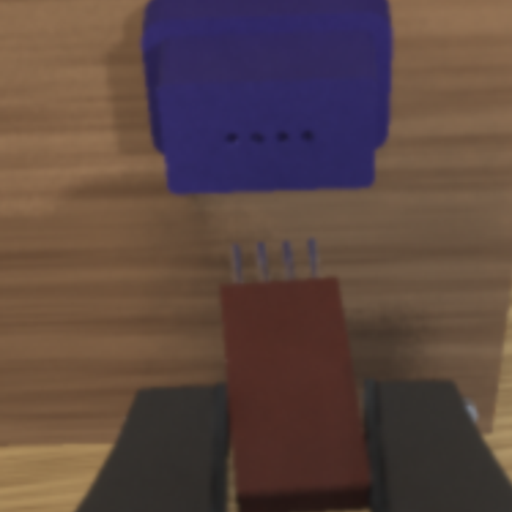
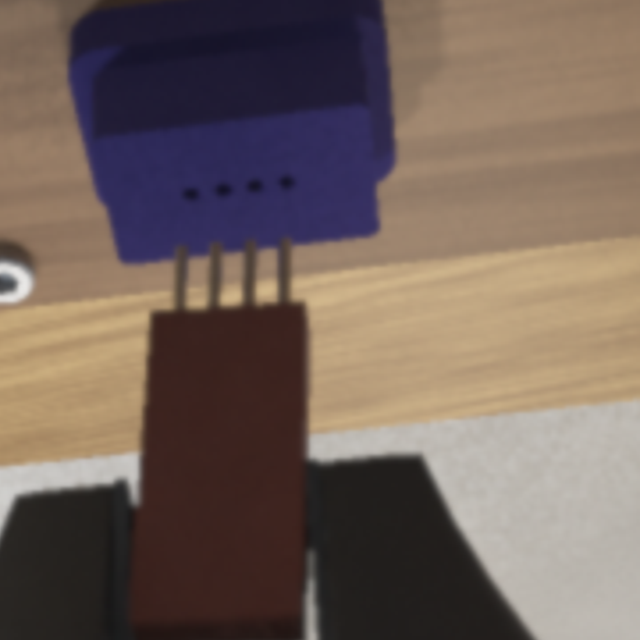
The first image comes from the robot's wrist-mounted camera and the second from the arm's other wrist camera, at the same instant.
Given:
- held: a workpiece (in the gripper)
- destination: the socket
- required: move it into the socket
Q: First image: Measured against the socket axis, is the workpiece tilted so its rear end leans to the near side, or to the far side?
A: Near side
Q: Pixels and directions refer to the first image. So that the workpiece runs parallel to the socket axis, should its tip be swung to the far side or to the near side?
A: Near side
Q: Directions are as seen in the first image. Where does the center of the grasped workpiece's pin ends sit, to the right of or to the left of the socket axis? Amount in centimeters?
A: 0.02 cm right
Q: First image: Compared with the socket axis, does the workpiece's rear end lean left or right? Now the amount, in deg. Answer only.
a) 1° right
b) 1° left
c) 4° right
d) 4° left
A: c
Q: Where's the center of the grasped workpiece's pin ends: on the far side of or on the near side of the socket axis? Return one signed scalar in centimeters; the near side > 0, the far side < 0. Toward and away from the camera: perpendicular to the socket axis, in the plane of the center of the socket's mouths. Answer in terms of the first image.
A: -0.46
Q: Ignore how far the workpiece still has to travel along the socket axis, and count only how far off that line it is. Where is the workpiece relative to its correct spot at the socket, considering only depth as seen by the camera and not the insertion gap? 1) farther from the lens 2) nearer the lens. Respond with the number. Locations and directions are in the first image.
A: 1
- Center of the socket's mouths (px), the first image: [269, 138]
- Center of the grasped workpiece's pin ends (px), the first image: [273, 245]
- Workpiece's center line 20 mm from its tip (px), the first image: [290, 387]
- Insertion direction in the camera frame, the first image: [0.01, -0.76, 0.65]
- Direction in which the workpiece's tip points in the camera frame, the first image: [-0.06, -0.72, 0.69]
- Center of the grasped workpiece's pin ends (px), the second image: [233, 245]
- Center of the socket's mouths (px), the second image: [239, 188]
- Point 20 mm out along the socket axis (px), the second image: [247, 377]
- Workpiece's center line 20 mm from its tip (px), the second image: [224, 464]
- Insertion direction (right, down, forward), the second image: [0.00, -0.80, 0.61]
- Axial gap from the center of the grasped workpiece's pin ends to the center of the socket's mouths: 1.10 cm
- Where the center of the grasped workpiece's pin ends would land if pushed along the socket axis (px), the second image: [229, 145]
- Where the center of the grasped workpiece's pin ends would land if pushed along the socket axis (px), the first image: [272, 173]
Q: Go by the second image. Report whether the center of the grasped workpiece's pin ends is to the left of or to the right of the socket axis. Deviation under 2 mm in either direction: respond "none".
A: none
